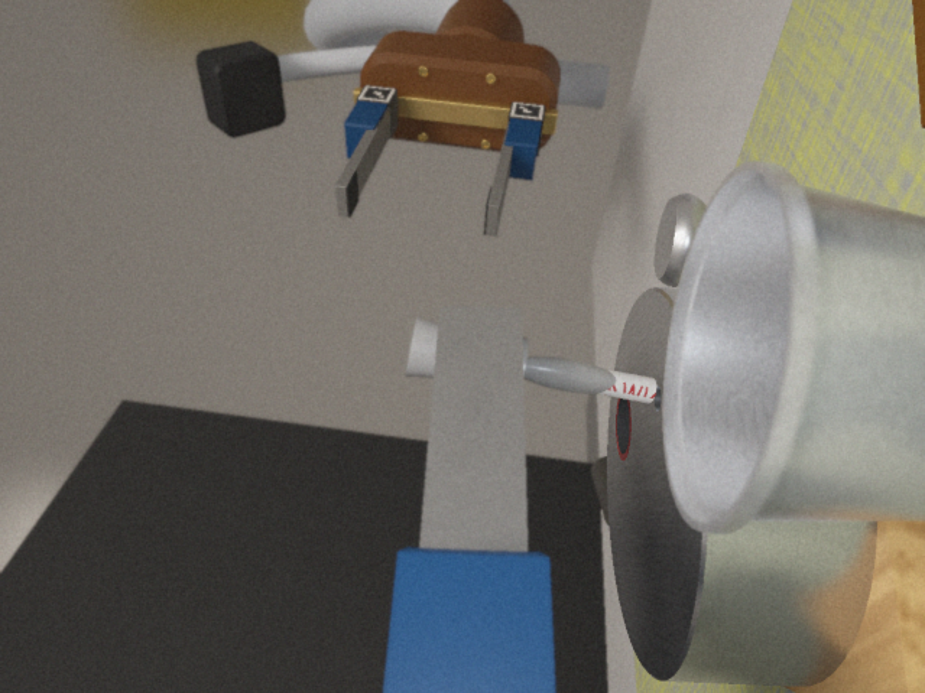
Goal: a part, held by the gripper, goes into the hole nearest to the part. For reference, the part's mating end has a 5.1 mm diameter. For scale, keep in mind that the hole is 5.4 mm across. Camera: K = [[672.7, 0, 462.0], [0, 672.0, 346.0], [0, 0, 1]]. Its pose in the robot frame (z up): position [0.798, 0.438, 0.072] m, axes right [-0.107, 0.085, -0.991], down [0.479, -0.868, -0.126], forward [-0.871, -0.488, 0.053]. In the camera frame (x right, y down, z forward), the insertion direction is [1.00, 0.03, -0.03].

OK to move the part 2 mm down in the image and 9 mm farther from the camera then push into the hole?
No. Tilt the part's rear end 9° down in the image and 6° farther from the camera, pivoting on its tip. Then make that move, and slide it straight in.

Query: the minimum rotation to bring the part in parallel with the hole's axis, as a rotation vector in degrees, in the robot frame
[10, 0, -1]

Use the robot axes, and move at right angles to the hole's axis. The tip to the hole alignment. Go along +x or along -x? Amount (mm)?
-x, 7 mm

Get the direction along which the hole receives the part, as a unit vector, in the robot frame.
[-0.07, 0.07, -0.99]

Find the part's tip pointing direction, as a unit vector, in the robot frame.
[-0.08, -0.11, -0.99]

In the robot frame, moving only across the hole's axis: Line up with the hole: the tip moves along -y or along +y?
-y

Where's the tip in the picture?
(651,390)

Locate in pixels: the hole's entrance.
(657,398)

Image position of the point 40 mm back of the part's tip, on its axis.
(450,353)

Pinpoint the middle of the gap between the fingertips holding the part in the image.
(479,345)

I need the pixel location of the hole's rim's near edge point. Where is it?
(661,398)

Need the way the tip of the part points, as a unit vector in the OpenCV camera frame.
[0.98, 0.18, 0.07]

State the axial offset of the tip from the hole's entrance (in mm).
4 mm

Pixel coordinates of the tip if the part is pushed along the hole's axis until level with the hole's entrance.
(670,391)
